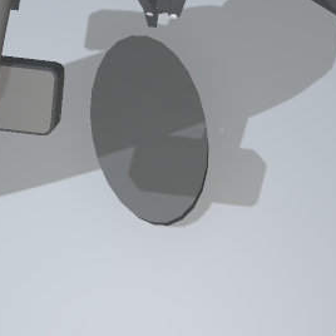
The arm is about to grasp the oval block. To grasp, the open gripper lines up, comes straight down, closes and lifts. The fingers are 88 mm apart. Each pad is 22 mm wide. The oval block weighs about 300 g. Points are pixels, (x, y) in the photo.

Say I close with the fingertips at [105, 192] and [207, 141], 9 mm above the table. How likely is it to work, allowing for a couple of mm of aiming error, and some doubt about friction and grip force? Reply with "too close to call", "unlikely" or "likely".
unlikely
